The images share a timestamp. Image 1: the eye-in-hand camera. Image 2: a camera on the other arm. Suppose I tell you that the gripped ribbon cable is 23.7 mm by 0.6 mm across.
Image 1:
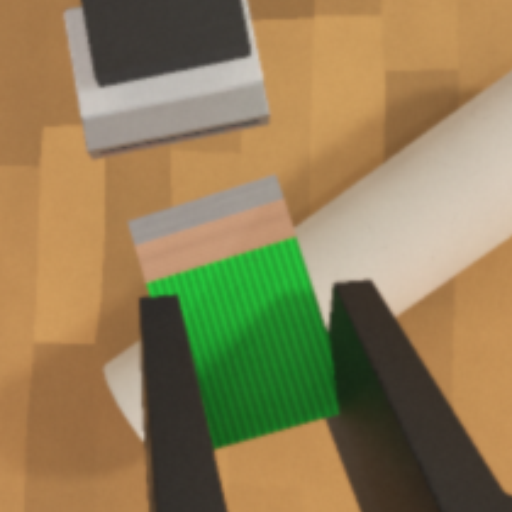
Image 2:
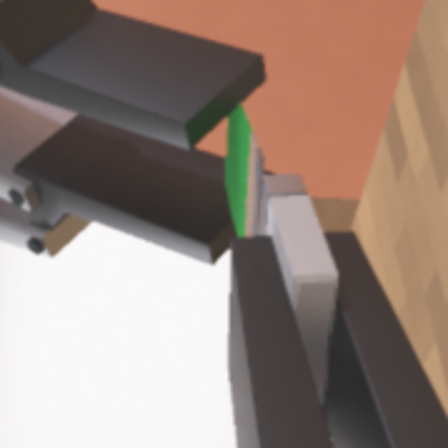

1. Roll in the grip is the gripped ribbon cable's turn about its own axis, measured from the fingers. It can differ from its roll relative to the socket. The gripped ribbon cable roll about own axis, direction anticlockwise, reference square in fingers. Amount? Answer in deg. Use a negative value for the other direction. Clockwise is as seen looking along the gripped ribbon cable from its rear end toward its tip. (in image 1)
12
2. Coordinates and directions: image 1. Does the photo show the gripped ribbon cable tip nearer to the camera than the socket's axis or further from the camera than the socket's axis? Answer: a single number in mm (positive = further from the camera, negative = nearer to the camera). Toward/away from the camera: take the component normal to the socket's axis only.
-1.0
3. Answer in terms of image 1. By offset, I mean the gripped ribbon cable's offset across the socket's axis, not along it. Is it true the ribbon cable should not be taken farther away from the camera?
No
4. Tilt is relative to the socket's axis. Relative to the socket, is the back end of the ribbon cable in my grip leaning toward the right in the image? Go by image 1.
Yes
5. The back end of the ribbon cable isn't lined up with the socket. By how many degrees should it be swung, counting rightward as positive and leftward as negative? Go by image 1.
-7°
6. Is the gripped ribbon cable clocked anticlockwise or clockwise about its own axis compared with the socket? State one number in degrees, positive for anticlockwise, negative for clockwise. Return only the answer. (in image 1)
2
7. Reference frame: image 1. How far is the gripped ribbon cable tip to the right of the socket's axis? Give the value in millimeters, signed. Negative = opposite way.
1.7
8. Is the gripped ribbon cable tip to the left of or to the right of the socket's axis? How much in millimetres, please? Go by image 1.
right, 1.7 mm
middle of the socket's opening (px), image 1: [178, 137]
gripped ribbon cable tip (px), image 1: [201, 198]
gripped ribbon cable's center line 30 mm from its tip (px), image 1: [260, 388]
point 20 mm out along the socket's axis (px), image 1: [201, 262]
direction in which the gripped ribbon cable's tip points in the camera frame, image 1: [-0.28, -0.94, 0.20]
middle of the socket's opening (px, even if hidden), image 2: [276, 254]
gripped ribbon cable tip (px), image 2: [258, 224]
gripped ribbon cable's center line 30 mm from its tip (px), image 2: [232, 149]
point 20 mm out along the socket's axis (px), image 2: [255, 183]
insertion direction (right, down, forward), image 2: [0.04, 0.54, -0.84]
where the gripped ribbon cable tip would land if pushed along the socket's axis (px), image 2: [269, 263]
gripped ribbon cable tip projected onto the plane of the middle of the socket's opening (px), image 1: [189, 133]
